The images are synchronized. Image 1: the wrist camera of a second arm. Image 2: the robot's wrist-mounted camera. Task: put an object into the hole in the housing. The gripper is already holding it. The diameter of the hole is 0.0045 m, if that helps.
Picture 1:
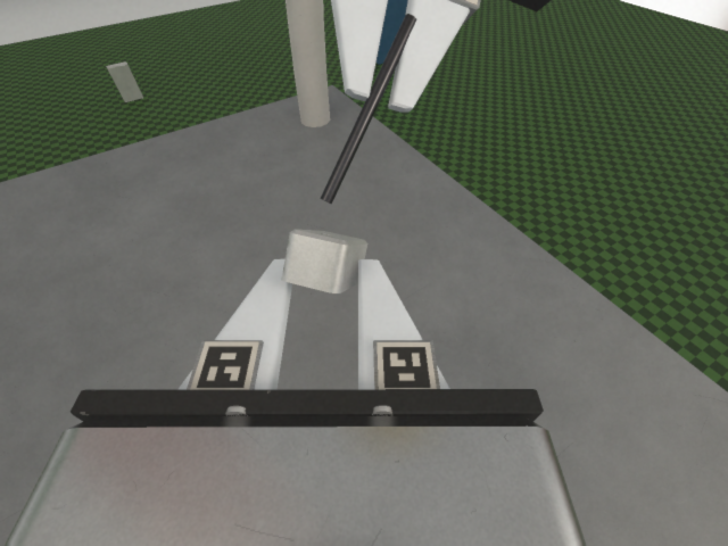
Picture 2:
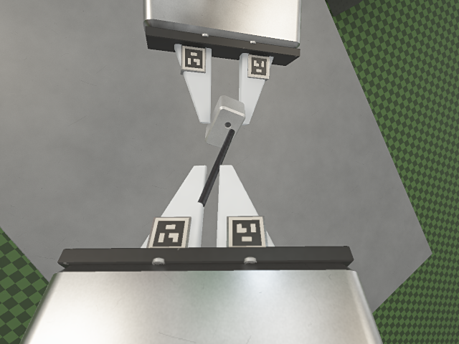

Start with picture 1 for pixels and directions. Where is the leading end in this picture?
(325, 201)
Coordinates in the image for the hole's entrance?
(327, 234)
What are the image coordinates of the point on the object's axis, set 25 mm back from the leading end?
(359, 129)
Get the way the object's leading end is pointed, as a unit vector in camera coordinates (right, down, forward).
[-0.44, 0.90, 0.08]
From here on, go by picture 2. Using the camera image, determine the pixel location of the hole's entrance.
(227, 125)
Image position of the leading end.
(231, 131)
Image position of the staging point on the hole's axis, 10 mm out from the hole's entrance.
(227, 133)
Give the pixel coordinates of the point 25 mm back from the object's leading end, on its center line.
(221, 155)
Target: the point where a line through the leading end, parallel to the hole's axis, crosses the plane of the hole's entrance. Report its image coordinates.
(231, 122)
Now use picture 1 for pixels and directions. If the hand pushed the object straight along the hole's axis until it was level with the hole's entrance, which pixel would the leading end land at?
(319, 233)
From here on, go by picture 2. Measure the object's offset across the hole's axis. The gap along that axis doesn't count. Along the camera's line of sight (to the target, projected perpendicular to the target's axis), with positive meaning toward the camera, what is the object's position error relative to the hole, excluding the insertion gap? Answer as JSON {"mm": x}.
{"mm": 1.9}
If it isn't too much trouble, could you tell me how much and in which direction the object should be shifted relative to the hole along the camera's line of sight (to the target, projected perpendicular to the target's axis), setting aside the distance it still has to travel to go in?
1.9 mm away from the camera
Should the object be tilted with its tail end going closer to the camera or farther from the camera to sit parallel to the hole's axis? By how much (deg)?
0°
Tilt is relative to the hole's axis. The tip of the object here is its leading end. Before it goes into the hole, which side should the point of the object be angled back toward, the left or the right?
It should be angled back toward the left.
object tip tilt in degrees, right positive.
14
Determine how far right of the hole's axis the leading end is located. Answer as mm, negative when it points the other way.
2.7
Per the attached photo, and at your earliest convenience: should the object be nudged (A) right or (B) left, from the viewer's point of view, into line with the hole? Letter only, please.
B
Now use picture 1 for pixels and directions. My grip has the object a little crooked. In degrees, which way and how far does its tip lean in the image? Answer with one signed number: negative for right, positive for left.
14°
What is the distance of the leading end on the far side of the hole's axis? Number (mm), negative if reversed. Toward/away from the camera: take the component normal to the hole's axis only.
-2.2
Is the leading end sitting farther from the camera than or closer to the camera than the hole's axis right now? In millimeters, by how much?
2.2 mm closer
